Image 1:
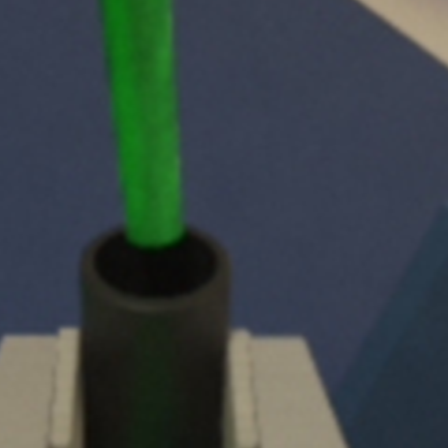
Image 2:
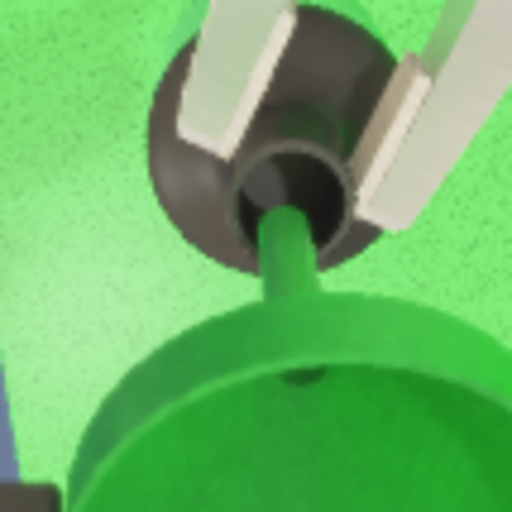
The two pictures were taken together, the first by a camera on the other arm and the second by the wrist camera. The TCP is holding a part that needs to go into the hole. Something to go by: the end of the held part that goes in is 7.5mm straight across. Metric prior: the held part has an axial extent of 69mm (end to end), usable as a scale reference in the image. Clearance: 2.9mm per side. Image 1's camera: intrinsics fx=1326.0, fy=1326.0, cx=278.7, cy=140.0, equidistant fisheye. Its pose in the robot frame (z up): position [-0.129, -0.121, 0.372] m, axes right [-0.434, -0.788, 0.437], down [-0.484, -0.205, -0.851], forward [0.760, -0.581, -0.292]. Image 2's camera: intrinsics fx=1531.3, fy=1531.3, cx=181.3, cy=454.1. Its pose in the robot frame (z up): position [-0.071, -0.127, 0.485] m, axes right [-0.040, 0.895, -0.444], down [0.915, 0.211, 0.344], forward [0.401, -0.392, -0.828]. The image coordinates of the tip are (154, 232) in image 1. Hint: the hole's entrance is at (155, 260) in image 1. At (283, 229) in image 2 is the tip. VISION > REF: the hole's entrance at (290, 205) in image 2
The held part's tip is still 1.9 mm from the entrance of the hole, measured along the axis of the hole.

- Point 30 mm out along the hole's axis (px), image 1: (162, 0)
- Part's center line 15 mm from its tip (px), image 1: (142, 99)
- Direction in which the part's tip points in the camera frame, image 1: [0.04, 0.92, 0.38]
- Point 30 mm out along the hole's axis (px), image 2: (301, 278)
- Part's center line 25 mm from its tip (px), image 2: (296, 331)
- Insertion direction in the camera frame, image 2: [0.03, -0.40, 0.92]
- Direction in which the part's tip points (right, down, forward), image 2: [0.00, -0.56, 0.83]
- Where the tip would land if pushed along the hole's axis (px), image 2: (283, 224)
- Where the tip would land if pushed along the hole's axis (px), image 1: (153, 246)
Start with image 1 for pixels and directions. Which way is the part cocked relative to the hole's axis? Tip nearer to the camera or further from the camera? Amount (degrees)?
9 degrees nearer
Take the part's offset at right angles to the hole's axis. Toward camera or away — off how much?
3 mm away from the camera.
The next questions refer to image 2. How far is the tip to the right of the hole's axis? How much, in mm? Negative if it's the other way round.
-1
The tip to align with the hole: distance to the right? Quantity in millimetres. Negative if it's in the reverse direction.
+1
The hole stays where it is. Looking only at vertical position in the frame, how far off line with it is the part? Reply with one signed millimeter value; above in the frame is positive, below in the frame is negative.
-2 mm
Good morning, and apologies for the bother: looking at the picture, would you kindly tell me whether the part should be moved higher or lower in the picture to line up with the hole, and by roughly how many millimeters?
Higher, by 2 mm
